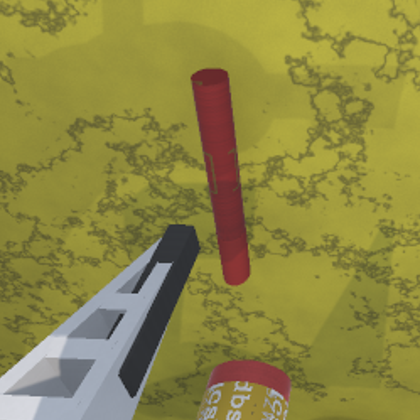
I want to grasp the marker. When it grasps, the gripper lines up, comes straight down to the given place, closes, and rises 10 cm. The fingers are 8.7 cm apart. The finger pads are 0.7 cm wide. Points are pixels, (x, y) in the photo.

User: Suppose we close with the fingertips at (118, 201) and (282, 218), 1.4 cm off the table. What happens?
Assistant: A finger catches its edge, and pushes it aside.
